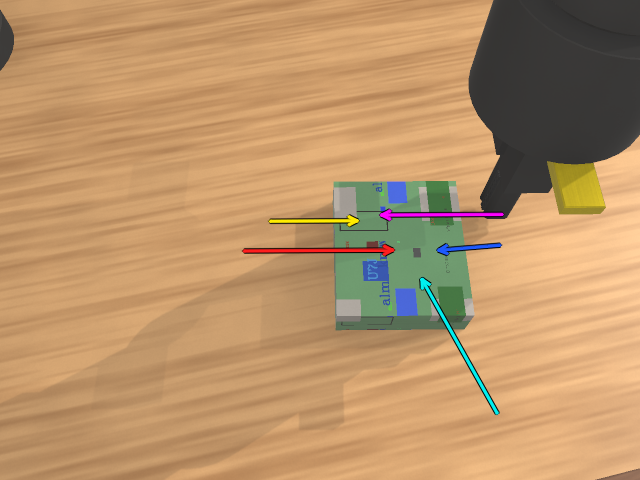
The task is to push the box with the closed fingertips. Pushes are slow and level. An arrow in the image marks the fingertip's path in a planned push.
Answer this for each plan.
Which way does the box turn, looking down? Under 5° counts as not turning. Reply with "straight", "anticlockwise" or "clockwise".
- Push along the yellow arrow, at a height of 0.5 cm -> clockwise
